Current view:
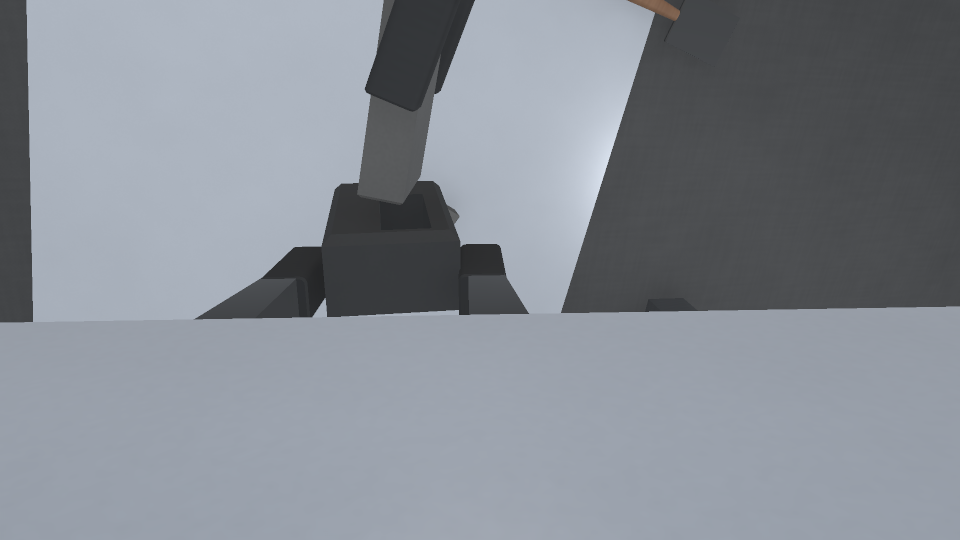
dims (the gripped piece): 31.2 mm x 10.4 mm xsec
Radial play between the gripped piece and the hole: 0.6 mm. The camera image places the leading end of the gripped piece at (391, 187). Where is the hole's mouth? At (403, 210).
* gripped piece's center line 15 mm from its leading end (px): (400, 126)
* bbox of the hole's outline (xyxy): [379, 193, 431, 230]
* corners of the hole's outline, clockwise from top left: (379, 195), (422, 193), (431, 228), (380, 230)
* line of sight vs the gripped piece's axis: 76°
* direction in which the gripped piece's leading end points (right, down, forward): [-0.19, 0.92, 0.33]
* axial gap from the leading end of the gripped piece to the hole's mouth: 6 mm
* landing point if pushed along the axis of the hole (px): (392, 209)

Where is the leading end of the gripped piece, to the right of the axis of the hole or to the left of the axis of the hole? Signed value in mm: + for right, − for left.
-3

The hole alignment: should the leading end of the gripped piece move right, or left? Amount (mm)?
right, 3 mm

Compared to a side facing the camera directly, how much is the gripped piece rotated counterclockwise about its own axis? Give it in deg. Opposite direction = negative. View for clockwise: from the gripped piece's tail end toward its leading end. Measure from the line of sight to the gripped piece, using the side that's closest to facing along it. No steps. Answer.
-8

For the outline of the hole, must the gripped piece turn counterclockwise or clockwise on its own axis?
counterclockwise

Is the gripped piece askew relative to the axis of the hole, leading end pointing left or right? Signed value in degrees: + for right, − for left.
-11
